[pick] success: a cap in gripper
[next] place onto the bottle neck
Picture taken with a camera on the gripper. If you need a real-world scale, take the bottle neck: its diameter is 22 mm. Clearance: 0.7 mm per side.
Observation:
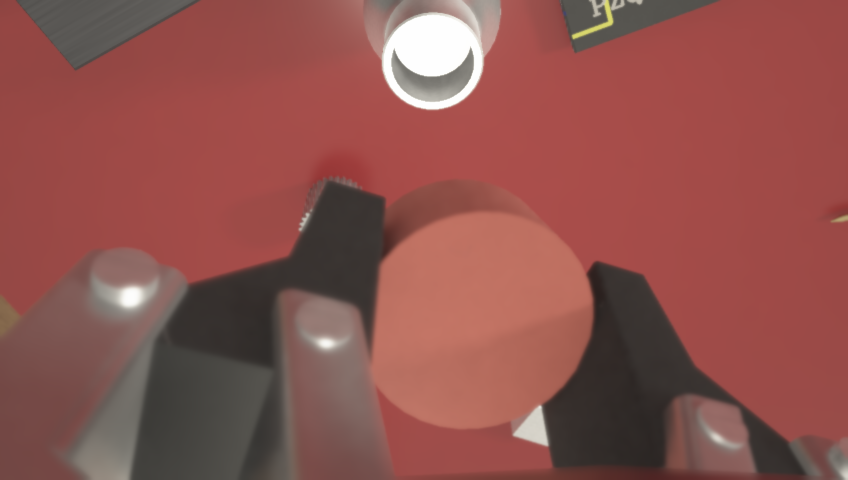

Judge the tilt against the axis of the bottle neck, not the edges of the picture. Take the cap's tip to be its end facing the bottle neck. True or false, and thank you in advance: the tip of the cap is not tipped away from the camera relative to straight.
False

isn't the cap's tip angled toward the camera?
no

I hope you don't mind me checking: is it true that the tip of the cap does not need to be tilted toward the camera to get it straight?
No

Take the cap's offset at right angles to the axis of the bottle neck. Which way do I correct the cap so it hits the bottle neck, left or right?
left

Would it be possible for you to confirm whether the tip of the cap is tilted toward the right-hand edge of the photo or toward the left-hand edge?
It is tilted toward the left-hand edge.
